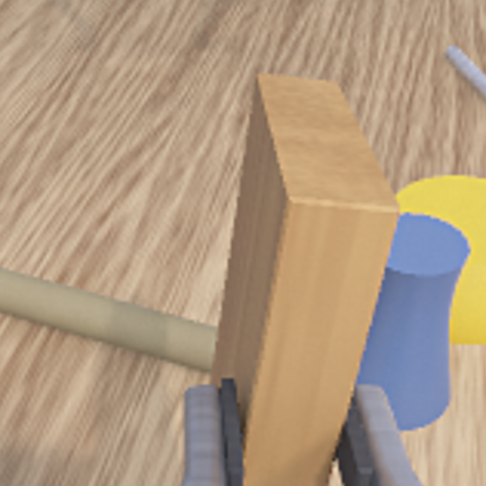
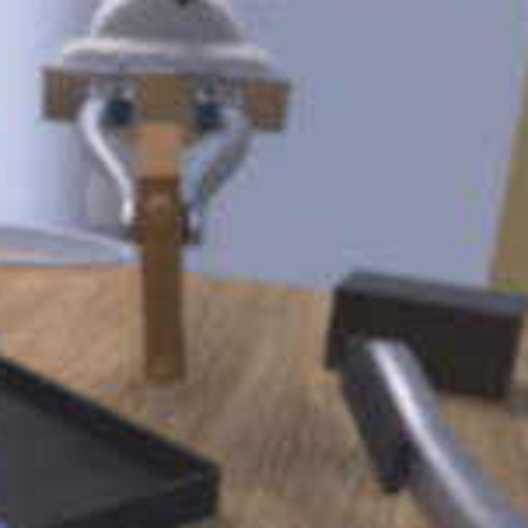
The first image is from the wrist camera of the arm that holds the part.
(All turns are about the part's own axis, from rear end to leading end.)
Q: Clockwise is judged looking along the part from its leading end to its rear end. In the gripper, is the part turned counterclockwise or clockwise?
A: counterclockwise

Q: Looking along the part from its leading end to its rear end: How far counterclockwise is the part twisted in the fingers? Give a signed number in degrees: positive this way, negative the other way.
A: 6

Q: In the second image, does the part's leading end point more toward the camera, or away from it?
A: toward

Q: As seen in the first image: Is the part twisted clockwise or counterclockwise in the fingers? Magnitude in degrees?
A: clockwise, 6°
